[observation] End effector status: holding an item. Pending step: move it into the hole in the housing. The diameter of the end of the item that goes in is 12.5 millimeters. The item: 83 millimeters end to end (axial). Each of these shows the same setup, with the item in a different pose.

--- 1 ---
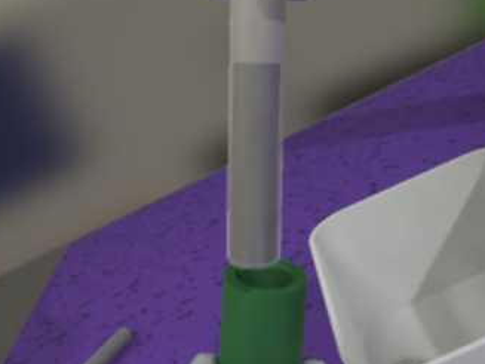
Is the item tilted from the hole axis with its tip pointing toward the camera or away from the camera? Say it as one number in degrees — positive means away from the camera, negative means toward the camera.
-4

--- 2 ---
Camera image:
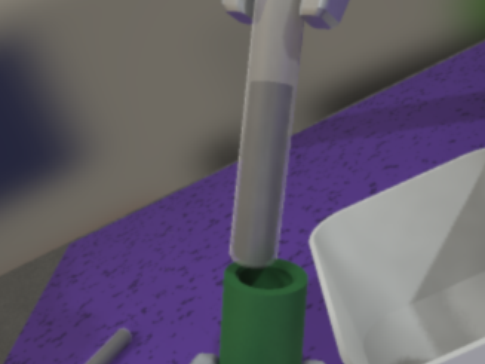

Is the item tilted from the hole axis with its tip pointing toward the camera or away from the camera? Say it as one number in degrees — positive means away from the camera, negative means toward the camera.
+2

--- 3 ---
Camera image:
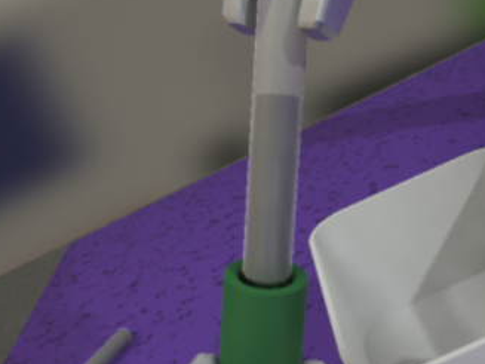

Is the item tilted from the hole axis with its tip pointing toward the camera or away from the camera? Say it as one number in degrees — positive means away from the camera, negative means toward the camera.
0

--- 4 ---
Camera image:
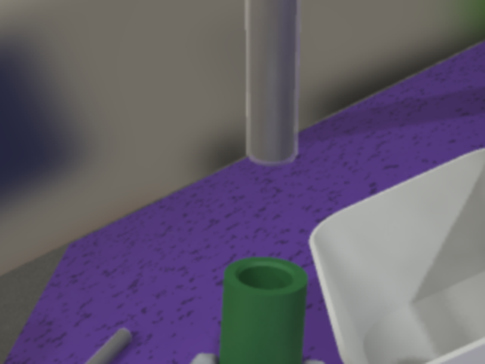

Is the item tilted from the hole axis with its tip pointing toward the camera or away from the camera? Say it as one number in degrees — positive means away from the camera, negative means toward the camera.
+11

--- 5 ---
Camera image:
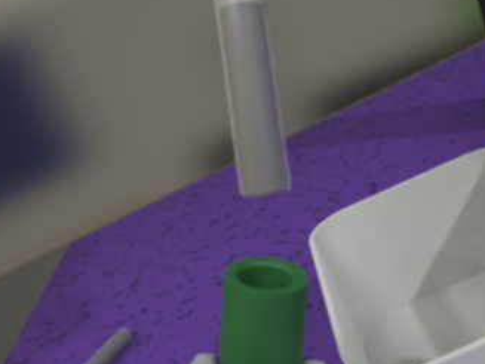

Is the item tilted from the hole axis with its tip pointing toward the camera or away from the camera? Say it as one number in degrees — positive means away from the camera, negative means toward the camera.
-13

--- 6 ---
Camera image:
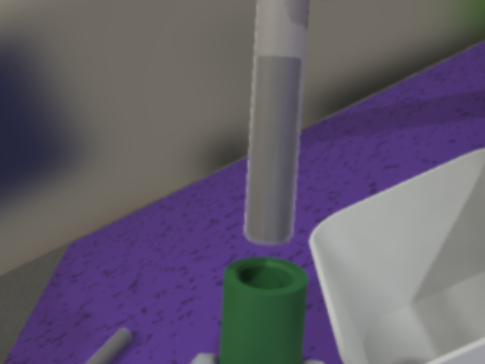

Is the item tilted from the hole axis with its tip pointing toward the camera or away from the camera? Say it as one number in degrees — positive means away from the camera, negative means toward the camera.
0

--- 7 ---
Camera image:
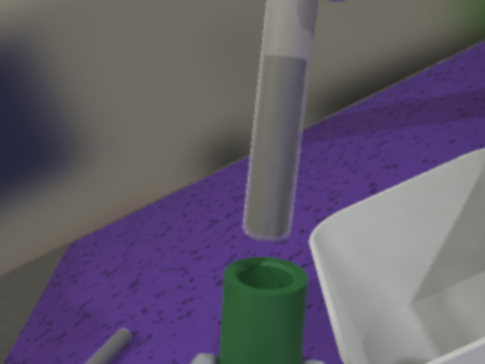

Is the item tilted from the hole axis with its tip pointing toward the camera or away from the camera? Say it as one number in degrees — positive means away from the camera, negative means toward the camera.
+1

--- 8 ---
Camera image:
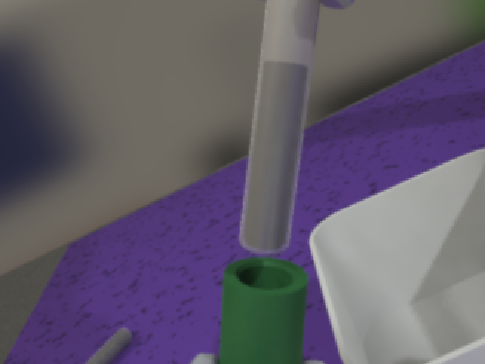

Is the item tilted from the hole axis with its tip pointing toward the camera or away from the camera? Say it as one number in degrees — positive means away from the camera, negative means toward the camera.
+2
